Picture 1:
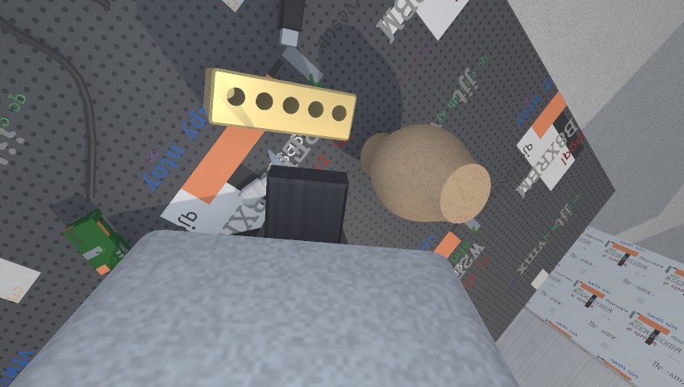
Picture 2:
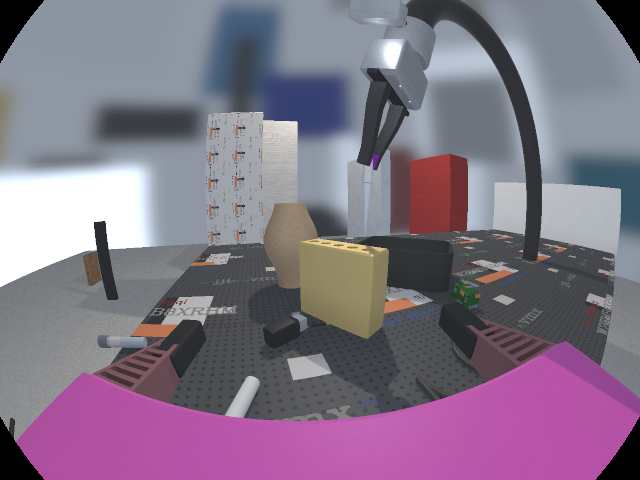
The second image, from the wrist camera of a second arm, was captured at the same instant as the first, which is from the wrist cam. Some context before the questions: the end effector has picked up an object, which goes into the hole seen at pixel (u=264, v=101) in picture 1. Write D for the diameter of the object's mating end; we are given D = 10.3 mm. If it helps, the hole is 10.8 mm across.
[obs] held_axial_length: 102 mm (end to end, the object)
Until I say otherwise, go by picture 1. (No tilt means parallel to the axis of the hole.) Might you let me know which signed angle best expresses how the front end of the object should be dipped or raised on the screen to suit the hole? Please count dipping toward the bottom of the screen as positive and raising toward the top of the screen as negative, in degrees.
+6.4°

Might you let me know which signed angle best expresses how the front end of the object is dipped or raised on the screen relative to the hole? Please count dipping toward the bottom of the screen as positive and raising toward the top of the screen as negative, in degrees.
-6.4°

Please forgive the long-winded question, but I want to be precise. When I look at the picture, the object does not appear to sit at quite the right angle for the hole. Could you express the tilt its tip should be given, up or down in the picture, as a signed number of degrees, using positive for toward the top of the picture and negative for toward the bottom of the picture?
-6.4°

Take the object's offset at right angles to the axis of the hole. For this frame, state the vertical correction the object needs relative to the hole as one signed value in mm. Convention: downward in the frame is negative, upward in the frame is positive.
+29.5 mm

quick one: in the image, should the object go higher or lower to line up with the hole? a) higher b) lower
a

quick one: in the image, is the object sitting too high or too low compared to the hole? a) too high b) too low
b
